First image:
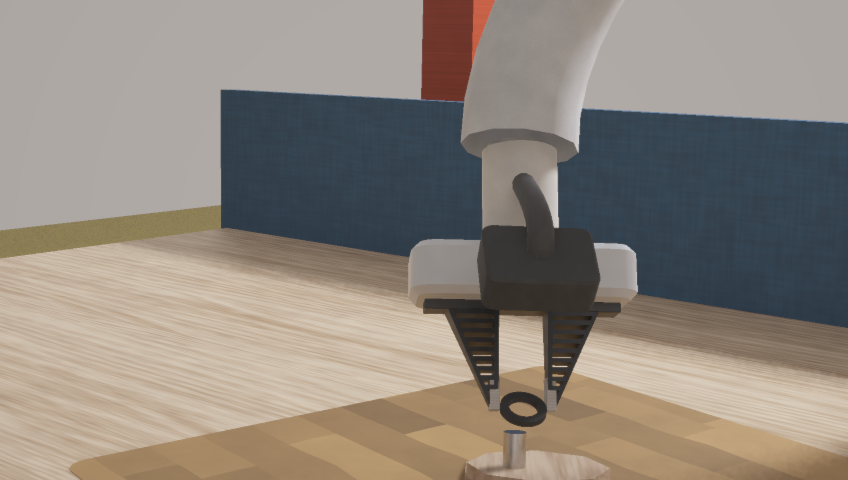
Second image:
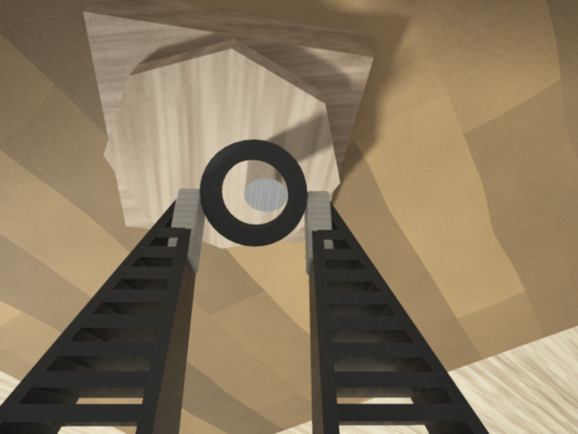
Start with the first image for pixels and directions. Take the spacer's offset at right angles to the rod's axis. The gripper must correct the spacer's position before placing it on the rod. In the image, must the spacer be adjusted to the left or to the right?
To the left
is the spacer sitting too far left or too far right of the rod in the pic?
too far right
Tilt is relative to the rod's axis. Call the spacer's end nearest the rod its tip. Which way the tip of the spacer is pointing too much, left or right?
It points too much to the left.
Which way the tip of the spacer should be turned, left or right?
It should be turned to the right.
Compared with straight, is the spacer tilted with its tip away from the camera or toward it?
It's tilted with its tip away from the camera.
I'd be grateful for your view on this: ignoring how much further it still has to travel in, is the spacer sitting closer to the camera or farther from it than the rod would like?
closer
